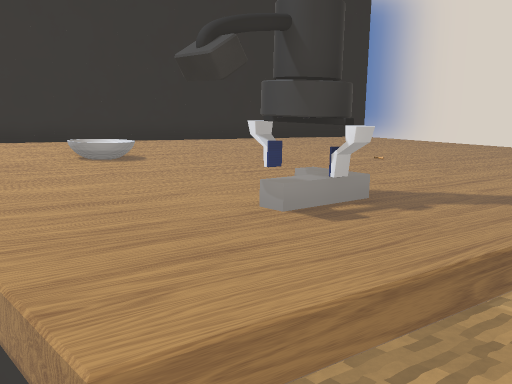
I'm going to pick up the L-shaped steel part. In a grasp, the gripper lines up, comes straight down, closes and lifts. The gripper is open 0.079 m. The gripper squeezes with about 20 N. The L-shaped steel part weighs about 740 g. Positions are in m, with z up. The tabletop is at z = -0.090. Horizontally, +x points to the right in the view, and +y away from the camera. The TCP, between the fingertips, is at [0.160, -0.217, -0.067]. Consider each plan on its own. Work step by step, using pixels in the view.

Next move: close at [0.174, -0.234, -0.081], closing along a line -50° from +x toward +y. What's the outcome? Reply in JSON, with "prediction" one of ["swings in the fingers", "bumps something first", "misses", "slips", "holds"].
Open fingertips: [289, 183] and [353, 195]
Their height above the table: 0.009 m
Way in: clear.
The fingers overlap it by 0.013 m from their tips.
Width at the pads: 0.026 m
Once gripped, the pads press on it head-on.
Weight: about 740 g
Center of mass: [318, 186], 0.009 m horizontally from the middle of where it's gripped
The pads can hold that.
Answer: {"prediction": "holds"}

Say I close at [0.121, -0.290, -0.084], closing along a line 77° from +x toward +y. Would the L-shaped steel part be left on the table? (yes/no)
Open fingertips: [248, 211] and [270, 194]
Their height above the table: 0.006 m
Way in: clear.
The fingers overlap it by 0.016 m from their tips.
They only catch its edge, so the first finger pushes it aside.
Answer: yes

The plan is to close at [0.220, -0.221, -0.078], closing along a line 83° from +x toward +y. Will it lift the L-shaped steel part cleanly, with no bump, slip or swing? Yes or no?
Open fingertips: [372, 192] and [364, 180]
Their height above the table: 0.012 m
Way in: clear.
The fingers overlap it by 0.011 m from their tips.
They meet a corner or a slope.
That's too steep for friction to hold.
Answer: No

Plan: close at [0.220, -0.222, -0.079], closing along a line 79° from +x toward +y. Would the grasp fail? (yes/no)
Open fingertips: [368, 193] and [367, 181]
Their height above the table: 0.011 m
Way in: clear.
The fingers overlap it by 0.012 m from their tips.
They meet a corner or a slope.
That's too steep for friction to hold.
Answer: yes

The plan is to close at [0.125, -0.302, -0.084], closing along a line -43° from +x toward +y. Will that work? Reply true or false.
Open fingertips: [231, 197] and [307, 212]
Their height above the table: 0.006 m
Way in: clear.
Between the pads: nothing. They close 0.003 m to the side of it.
Answer: false
